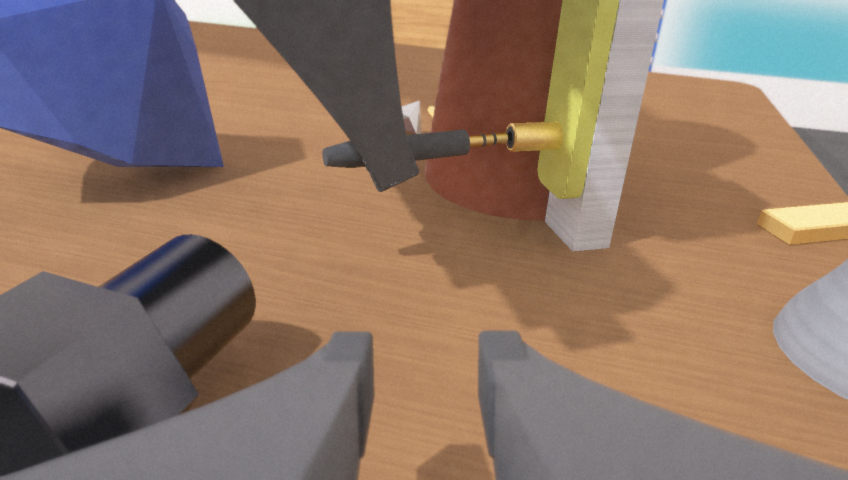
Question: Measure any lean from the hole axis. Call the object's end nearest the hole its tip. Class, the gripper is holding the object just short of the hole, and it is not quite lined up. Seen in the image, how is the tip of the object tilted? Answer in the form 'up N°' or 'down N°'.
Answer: up 3°
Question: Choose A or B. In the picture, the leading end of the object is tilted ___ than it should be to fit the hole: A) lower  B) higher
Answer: B
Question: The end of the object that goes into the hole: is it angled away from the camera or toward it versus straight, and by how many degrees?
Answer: Away from the camera, 9°
